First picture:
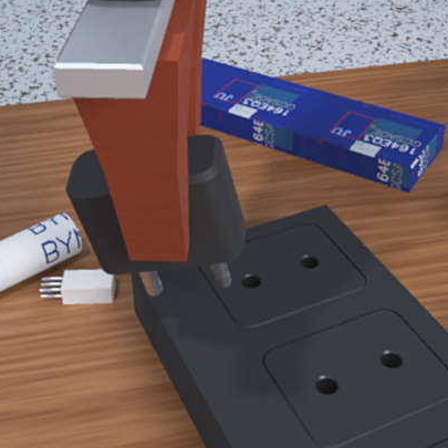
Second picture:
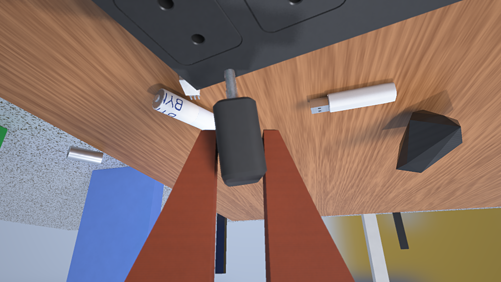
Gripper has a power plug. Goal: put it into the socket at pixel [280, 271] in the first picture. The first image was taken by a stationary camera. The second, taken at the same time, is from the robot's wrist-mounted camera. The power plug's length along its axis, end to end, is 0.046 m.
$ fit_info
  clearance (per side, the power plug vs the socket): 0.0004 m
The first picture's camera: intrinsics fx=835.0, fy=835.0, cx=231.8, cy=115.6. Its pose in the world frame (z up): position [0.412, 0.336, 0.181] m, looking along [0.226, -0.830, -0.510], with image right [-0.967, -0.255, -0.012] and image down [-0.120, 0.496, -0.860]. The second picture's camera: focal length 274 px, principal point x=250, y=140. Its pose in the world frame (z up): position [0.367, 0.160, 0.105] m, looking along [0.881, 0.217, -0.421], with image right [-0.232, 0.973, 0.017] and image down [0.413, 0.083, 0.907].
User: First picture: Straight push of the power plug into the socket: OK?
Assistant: Not yet. Swing the power plug's back end 11.5° right and 7.4° farther from the camera, pivoting on its tip. Twist it 28.6° counterclockwise, as seen from its back end. Shift the power plug 25.4 mm right and 15.5 mm farther from the camera. Then guide it straight in.
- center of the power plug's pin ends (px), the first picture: x=189, y=287
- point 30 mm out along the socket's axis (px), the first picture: x=282, y=186
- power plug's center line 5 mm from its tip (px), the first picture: x=184, y=274
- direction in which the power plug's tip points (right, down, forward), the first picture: [0.21, 0.77, 0.60]
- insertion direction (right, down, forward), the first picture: [0.01, 0.86, 0.51]
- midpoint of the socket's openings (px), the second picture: x=183, y=22
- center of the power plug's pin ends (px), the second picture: x=229, y=80
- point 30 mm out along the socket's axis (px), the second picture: x=175, y=87
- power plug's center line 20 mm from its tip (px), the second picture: x=235, y=122
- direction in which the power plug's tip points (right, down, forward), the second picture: [-0.15, -0.96, 0.23]
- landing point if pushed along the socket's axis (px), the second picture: x=229, y=65
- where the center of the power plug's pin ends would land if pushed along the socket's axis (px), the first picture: x=190, y=310
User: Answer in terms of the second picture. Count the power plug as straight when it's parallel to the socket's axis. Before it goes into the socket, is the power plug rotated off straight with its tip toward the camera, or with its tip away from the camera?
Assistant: It's rotated with its tip toward the camera.
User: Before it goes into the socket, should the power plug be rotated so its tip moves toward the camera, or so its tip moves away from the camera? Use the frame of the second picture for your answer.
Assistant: It should be rotated so its tip moves away from the camera.
